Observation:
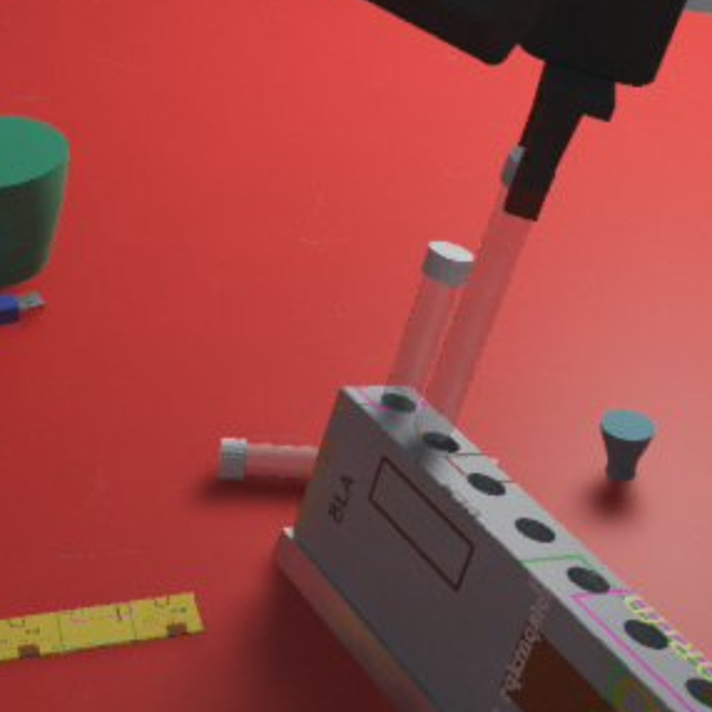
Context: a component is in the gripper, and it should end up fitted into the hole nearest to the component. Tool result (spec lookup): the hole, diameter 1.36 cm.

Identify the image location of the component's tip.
(431, 431)
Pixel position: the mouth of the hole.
(441, 442)
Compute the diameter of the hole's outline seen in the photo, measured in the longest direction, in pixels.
40 px
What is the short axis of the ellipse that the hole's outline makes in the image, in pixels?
17 px
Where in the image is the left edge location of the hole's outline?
(422, 434)
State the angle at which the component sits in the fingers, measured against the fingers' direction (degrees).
0°
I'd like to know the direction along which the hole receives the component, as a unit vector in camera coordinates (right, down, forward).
[-0.25, 0.90, 0.35]
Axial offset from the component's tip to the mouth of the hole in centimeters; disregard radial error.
0.26 cm
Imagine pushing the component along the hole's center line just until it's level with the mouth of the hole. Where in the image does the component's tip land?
(429, 438)
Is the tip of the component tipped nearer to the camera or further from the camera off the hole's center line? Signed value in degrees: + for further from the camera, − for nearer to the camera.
+10
